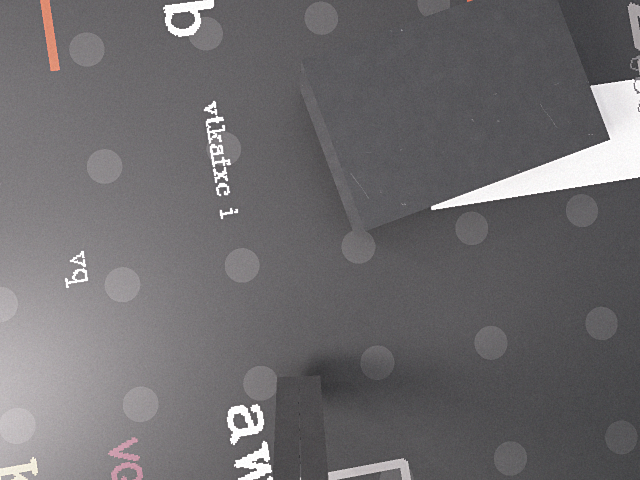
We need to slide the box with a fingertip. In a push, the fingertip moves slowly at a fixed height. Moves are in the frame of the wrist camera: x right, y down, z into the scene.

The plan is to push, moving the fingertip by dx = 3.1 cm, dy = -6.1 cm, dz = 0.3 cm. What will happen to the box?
It slides, and turns clockwise by about 20° (seen from above).
